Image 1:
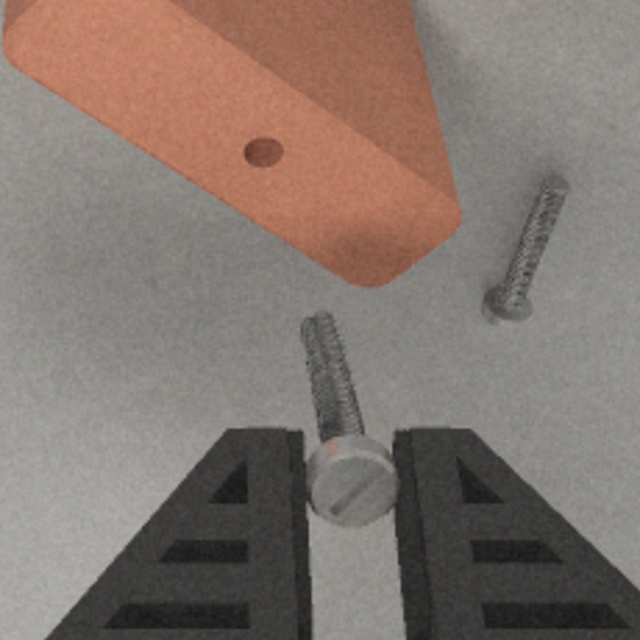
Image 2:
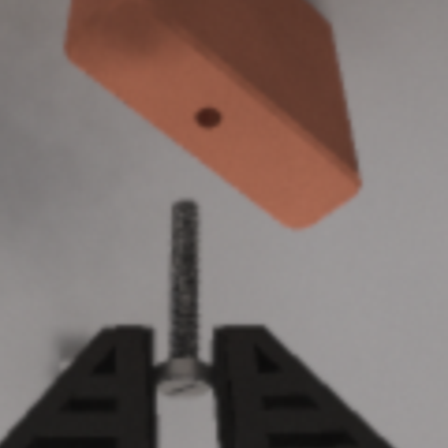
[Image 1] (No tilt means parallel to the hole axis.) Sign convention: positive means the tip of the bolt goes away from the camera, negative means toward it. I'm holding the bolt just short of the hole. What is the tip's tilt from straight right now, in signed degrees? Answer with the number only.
17
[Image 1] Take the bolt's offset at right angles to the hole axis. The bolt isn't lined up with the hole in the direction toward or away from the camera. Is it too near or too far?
Too far
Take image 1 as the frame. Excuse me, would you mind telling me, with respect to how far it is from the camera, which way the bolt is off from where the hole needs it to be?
Too far from the camera
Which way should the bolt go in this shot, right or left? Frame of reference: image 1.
It should go left.
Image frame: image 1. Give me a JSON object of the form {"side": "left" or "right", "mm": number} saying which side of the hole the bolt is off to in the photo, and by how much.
{"side": "right", "mm": 3.5}
